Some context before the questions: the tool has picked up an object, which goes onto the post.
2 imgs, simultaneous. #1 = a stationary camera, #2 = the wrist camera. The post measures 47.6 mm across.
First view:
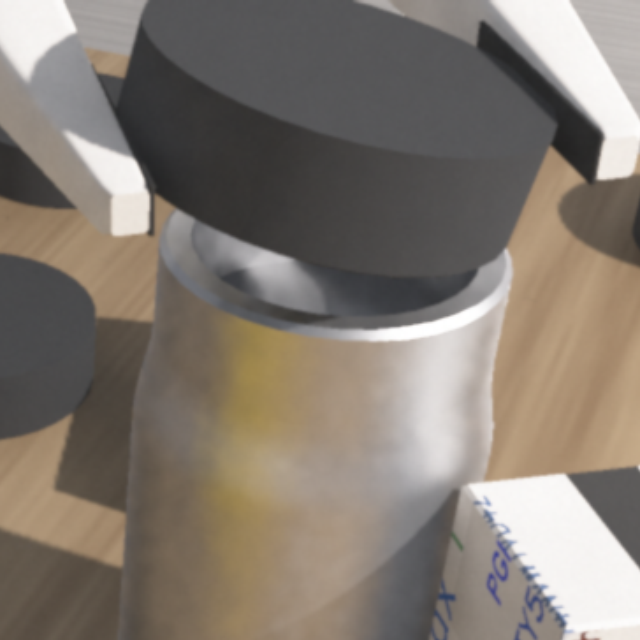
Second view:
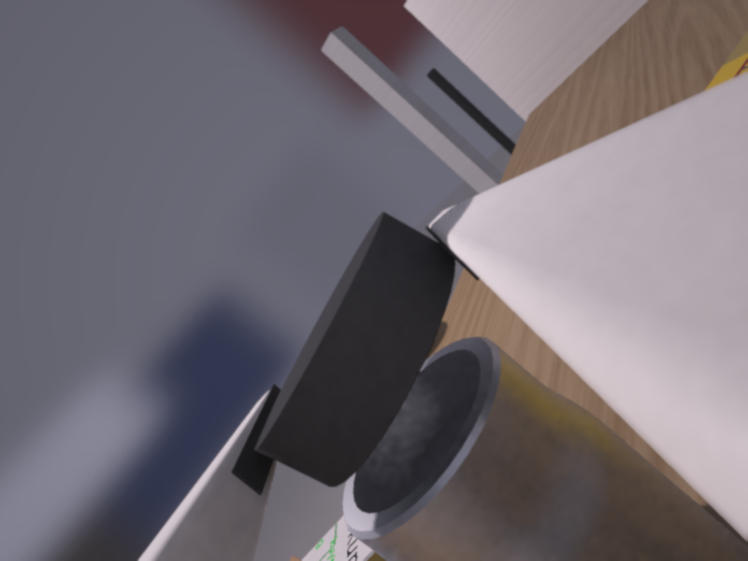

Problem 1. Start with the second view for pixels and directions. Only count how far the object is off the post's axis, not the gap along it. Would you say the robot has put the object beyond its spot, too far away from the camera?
Yes
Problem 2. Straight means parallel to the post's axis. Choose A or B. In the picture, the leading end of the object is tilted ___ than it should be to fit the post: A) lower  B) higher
B
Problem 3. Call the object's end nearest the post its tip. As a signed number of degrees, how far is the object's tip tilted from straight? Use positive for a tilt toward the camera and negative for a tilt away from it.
+4°
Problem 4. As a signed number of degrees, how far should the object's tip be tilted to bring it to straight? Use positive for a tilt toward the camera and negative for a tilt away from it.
-4°
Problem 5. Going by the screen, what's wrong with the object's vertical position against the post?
It's high
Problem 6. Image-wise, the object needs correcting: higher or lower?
Lower
